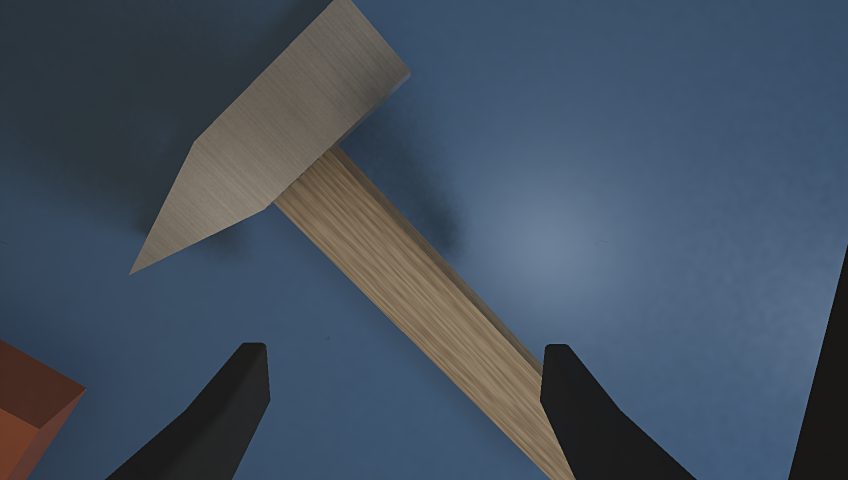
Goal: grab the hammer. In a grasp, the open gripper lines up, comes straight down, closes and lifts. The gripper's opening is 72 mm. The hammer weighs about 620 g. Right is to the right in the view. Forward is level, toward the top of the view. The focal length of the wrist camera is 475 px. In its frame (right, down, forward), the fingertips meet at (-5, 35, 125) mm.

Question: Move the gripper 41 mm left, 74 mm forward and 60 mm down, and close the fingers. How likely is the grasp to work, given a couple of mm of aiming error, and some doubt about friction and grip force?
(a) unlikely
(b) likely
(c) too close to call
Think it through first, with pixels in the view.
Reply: Open fingertips: (177, 84) and (390, 89)
Their height above the table: 7 mm
Way in: a finger hits the hammer at (410, 70).
Answer: a

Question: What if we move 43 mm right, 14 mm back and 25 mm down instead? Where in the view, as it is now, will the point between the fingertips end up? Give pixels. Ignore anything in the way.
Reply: (540, 369)

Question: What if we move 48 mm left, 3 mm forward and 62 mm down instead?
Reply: (282, 281)
